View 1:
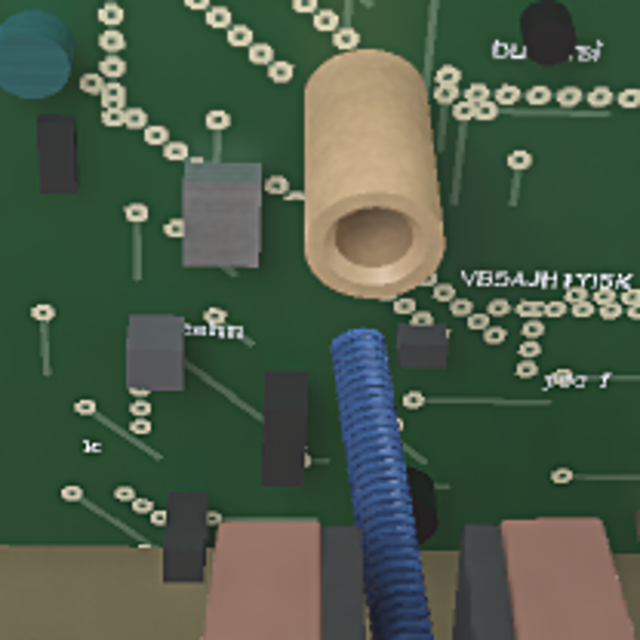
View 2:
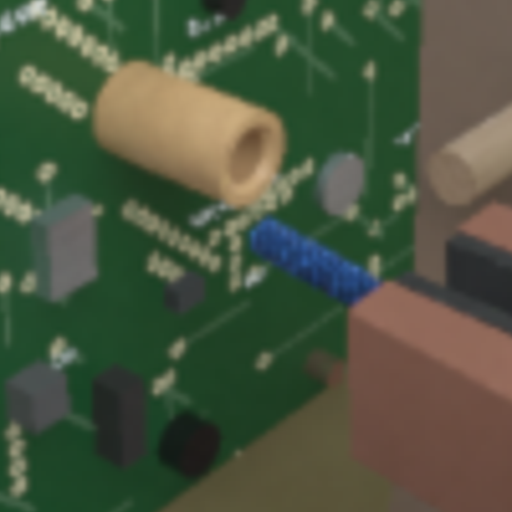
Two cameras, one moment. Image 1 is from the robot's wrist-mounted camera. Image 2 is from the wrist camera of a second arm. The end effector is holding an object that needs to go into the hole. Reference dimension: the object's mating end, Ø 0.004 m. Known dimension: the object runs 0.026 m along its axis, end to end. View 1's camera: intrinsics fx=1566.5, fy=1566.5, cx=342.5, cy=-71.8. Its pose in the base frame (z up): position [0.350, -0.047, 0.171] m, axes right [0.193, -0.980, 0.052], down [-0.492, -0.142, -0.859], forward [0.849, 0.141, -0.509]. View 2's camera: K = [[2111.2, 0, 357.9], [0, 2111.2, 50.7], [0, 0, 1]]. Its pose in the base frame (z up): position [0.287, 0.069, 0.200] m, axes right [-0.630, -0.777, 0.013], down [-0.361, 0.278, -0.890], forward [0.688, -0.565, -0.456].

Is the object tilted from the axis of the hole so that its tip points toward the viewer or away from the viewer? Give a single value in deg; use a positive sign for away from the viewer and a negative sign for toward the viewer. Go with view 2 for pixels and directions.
-12

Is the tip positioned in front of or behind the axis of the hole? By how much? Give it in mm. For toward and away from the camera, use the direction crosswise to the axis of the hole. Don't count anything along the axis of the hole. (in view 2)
4.1 mm behind

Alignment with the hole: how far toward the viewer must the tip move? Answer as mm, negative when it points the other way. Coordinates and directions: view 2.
+4.1
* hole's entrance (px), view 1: (374, 246)
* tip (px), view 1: (357, 342)
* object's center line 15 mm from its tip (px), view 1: (388, 544)
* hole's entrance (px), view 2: (252, 159)
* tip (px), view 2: (260, 234)
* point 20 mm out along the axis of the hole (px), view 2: (414, 228)
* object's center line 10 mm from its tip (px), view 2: (343, 281)
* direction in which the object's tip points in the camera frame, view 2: [-0.83, -0.43, 0.36]
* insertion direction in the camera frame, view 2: [-0.78, -0.29, 0.55]
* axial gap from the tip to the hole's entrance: 1.7 mm
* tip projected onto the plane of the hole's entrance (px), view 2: (247, 228)
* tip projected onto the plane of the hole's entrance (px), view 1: (357, 325)

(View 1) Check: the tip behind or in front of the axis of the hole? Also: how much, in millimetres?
7.5 mm behind
